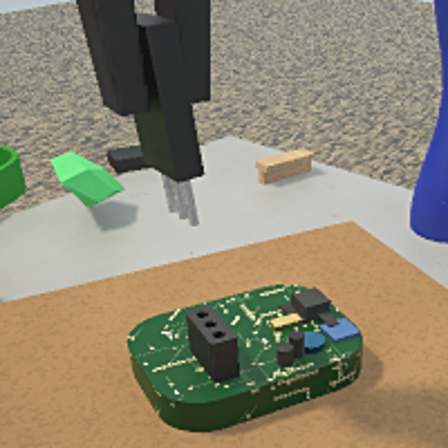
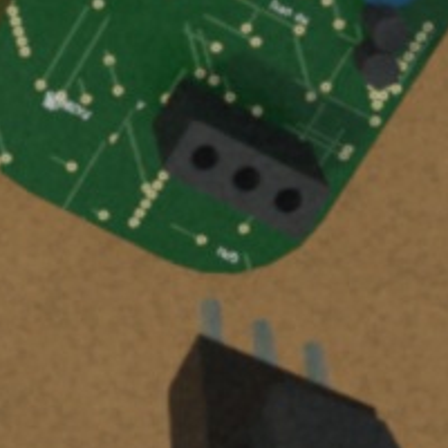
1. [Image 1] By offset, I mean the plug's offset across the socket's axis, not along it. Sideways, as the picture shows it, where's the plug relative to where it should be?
Too far left

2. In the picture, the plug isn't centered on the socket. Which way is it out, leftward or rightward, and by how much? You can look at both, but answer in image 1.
Leftward, 3 mm

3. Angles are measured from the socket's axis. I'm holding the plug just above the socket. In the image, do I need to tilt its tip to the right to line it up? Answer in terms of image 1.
No

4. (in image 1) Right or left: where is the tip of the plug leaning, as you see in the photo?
right

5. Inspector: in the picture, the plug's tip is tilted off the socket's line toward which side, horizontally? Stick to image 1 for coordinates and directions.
Right

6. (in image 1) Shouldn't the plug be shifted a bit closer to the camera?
Yes

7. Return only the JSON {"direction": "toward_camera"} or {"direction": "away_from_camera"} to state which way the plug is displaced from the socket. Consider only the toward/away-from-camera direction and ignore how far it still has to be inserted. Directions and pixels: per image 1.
{"direction": "away_from_camera"}

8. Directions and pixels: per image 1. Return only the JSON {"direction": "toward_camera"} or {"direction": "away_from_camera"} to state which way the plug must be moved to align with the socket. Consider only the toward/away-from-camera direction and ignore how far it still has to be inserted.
{"direction": "toward_camera"}

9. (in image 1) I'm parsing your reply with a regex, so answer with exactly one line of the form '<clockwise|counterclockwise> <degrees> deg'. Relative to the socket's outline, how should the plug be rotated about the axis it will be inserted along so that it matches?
clockwise 5 deg

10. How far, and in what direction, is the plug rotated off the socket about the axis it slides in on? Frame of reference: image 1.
5 degrees counterclockwise

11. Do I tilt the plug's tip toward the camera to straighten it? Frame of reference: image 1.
No.

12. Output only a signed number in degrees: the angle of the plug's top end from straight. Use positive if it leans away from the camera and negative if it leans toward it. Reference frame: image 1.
2
